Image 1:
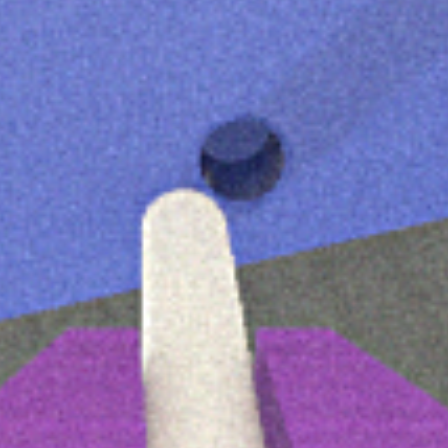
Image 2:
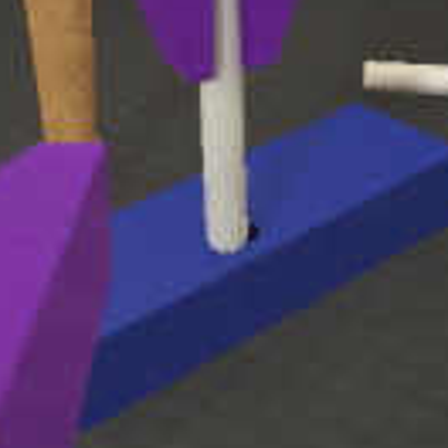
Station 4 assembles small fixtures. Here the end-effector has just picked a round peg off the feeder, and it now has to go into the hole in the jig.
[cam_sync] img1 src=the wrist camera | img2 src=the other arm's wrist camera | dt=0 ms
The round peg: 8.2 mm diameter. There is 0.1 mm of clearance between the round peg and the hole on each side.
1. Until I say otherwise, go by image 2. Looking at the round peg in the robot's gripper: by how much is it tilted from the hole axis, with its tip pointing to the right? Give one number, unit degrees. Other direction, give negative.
0

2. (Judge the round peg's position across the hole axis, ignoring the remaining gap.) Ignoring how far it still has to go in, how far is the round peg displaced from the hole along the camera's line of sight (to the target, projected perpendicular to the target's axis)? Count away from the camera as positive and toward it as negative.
-8 mm

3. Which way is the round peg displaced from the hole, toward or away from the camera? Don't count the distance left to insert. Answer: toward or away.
toward
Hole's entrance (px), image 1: [242, 162]
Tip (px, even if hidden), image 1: [182, 219]
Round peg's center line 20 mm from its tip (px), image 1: [189, 291]
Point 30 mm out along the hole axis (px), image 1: [270, 263]
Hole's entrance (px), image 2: [239, 229]
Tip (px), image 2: [227, 249]
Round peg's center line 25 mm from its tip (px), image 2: [223, 142]
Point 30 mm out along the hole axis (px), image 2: [235, 101]
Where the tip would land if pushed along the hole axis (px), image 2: [227, 250]
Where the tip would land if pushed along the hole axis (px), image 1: [182, 219]

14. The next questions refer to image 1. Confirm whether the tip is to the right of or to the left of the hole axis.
Left
